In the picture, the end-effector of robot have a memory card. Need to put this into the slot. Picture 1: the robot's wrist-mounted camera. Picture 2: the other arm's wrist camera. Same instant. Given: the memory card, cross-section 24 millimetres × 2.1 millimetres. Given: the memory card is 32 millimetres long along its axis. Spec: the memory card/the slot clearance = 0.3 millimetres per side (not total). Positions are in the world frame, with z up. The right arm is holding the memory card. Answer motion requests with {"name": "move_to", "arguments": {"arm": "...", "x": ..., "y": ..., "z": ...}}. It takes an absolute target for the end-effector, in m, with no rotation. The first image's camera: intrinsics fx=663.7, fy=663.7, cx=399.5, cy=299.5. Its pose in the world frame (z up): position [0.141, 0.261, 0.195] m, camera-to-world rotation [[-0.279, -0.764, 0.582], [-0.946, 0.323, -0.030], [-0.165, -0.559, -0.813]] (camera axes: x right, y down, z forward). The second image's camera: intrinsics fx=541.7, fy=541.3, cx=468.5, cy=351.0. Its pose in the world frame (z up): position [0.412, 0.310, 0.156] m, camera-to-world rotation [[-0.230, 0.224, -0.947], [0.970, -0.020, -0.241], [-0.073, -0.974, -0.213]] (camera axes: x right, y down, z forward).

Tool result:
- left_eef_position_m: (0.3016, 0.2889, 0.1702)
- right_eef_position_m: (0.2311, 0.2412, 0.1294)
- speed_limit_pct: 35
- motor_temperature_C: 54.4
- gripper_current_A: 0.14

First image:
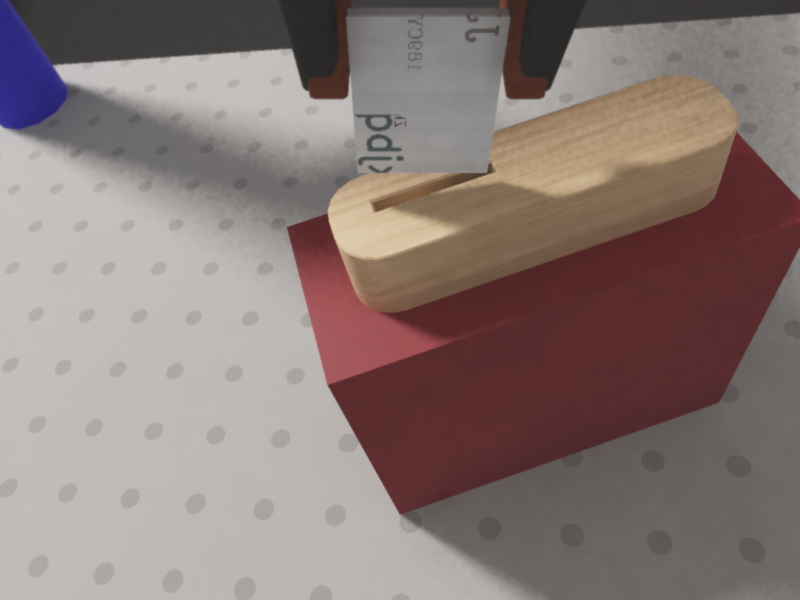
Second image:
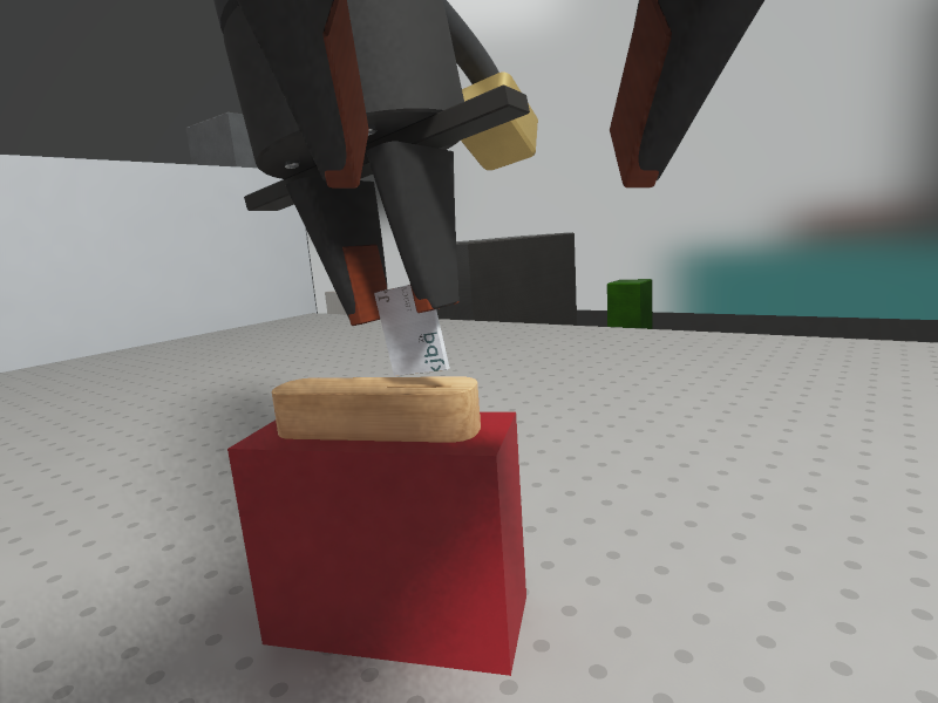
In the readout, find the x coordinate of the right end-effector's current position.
0.2311 m

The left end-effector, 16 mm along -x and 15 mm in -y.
{"name": "move_to", "arguments": {"arm": "left", "x": 0.2856, "y": 0.2739, "z": 0.1702}}

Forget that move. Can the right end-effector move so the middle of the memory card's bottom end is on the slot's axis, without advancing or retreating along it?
{"name": "move_to", "arguments": {"arm": "right", "x": 0.2312, "y": 0.2395, "z": 0.1294}}
